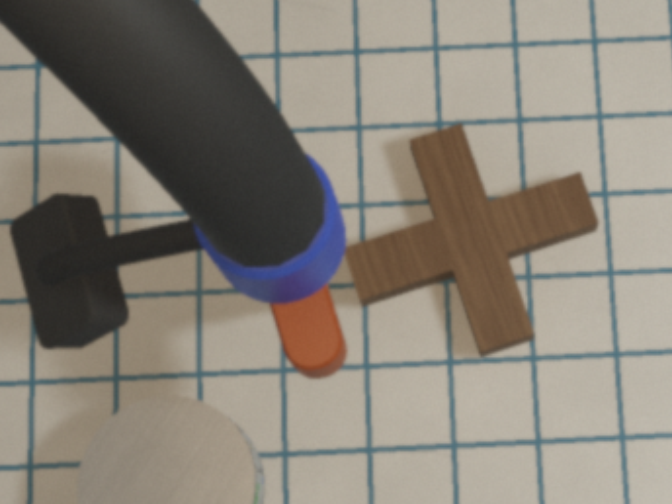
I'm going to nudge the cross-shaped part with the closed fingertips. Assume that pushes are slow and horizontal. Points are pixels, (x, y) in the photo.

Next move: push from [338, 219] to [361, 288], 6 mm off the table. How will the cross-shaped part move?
It slides, and turns counterclockwise by about 20° (seen from above).
